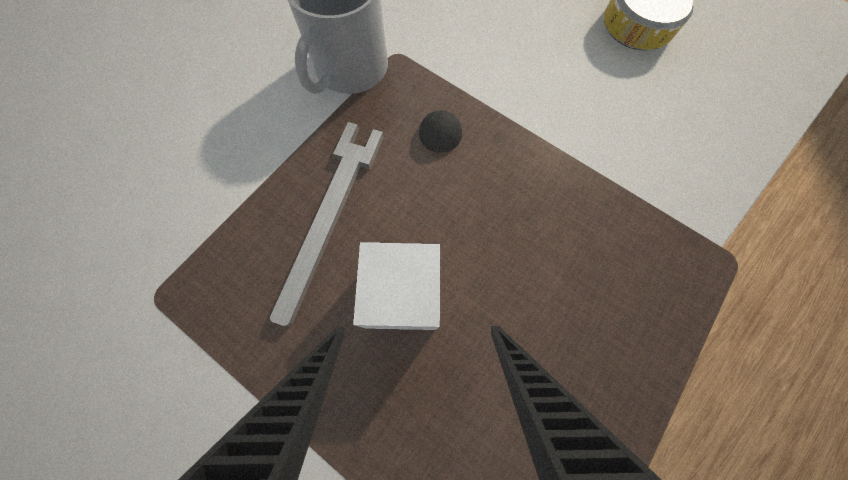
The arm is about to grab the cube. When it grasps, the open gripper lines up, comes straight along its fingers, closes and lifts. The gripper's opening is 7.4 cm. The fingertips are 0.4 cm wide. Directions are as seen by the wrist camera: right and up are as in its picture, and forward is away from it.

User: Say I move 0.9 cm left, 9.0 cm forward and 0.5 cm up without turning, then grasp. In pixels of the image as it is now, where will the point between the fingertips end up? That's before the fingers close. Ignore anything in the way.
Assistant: [409, 291]

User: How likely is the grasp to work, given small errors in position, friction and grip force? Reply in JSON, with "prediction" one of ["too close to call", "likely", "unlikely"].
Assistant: {"prediction": "too close to call"}
